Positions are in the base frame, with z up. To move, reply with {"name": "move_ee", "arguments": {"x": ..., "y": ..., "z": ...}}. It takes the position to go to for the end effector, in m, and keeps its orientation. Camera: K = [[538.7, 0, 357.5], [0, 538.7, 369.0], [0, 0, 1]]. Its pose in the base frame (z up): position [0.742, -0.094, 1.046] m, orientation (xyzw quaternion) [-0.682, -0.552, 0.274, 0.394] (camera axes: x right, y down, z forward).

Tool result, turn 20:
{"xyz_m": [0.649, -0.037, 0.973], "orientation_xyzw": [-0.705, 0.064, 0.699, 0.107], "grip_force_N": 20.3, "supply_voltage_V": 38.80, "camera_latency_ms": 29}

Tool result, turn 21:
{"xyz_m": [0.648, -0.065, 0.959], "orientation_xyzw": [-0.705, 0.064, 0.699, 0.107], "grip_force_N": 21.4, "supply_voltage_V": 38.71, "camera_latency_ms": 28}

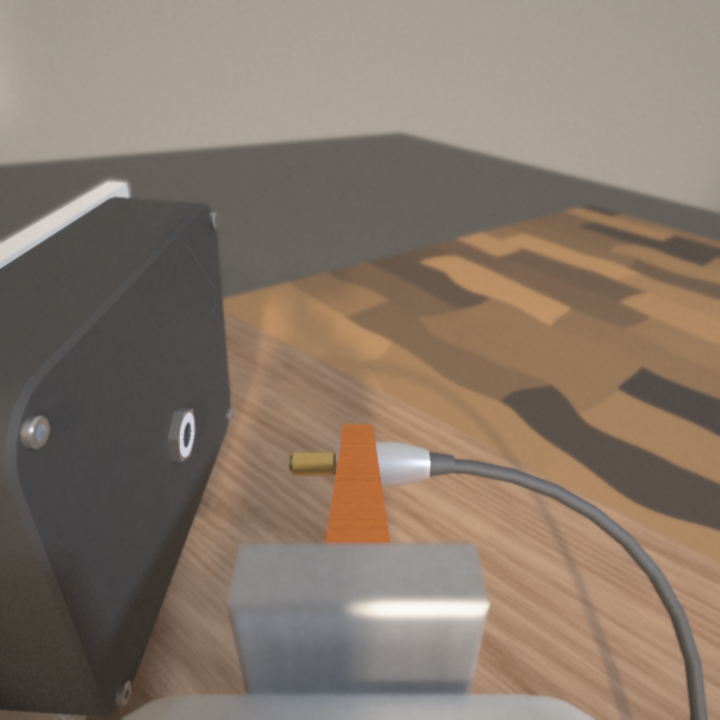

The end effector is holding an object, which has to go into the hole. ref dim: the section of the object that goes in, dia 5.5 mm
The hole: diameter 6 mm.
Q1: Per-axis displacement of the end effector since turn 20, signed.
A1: [-0.001, -0.028, -0.014]
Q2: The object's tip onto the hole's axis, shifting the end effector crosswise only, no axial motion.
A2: {"name": "move_ee", "arguments": {"x": 0.647, "y": -0.065, "z": 0.965}}
